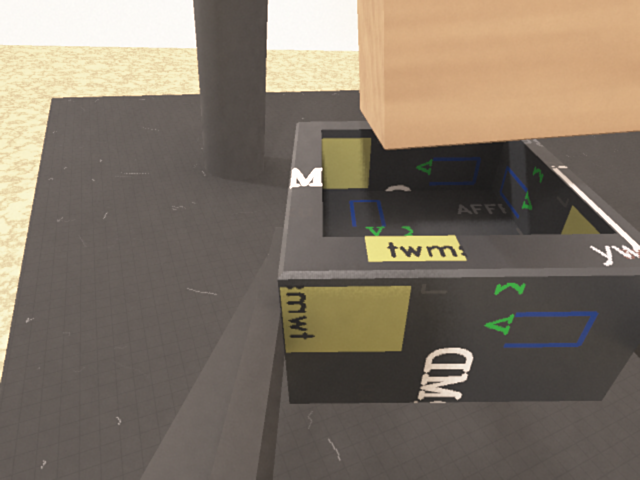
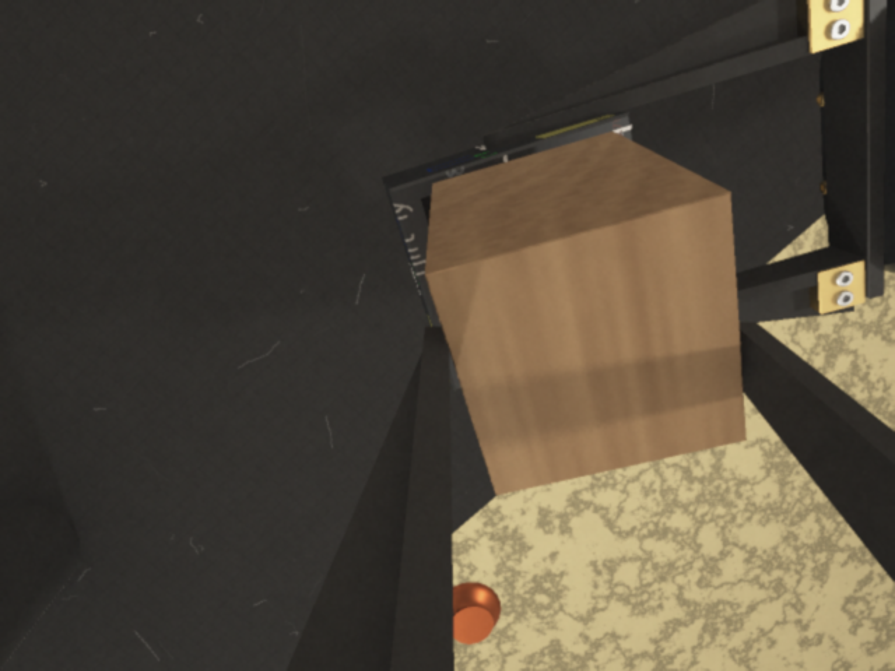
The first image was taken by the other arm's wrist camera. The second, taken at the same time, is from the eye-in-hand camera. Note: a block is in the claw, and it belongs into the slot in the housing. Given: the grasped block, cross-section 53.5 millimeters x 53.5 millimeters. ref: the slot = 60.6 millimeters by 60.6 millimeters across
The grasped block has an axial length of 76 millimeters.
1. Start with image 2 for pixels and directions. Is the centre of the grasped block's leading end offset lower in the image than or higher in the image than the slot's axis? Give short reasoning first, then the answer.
Leading end at (539, 242), slot at (531, 258)
Gap along the axis ≈ 14.1 mm
Pushed straight in, it lands at (526, 234)
Its miss has a component of 23.9 px toward the top of the picture
Scale that way ≈ 2.95 px/mm
Offset = 23.9 / 2.95 = 8.1 mm
So: higher
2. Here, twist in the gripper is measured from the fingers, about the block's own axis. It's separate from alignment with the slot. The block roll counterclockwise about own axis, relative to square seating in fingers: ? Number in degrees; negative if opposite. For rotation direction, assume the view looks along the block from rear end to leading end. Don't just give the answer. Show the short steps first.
Across its leading end, its midline runs from (456, 265) to (625, 219)
Square in the fingers, that would run from (453, 244) to (625, 241)
So it's rolled about 15° counterclockwise
So: 15
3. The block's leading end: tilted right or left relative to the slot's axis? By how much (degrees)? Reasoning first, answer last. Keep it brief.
Leading end at (539, 242)
50 mm back along its center line: (571, 308)
If it were straight, that would be at (607, 285)
The difference has a component of 32.2 px left
At about 4.09 px/mm, that's 32.2 / 4.09 = 7.9 mm
Its rear end leans asin(7.9 / 50) = 9° that way, so its leading end points right
So: 9 degrees right
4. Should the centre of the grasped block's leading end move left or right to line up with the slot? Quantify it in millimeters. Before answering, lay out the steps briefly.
Leading end at (539, 242), slot at (531, 258)
Gap along the axis ≈ 14.1 mm
Pushed straight in, it lands at (526, 234)
Its miss has a component of 6.2 px left
Scale that way ≈ 2.87 px/mm
Offset = 6.2 / 2.87 = 2.2 mm
So: 2.2 mm right
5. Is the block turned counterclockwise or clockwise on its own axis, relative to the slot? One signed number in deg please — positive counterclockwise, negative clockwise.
0
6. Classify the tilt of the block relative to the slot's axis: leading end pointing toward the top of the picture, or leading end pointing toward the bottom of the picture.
up
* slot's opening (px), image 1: (435, 169)
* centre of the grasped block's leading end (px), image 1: (479, 117)
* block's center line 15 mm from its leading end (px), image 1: (484, 50)
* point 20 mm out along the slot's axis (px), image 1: (448, 93)
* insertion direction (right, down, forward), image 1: [0.01, 0.81, 0.58]
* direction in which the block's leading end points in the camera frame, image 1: [0.07, 0.90, 0.42]
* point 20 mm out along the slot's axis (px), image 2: (551, 272)
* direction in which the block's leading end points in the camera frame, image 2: [0.00, -0.45, 0.89]
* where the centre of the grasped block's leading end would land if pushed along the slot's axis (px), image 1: (467, 169)
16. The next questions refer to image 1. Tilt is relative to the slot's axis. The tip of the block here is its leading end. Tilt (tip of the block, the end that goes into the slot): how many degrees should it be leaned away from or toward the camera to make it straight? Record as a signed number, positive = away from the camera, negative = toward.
9°
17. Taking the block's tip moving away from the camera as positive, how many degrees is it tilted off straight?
-9°
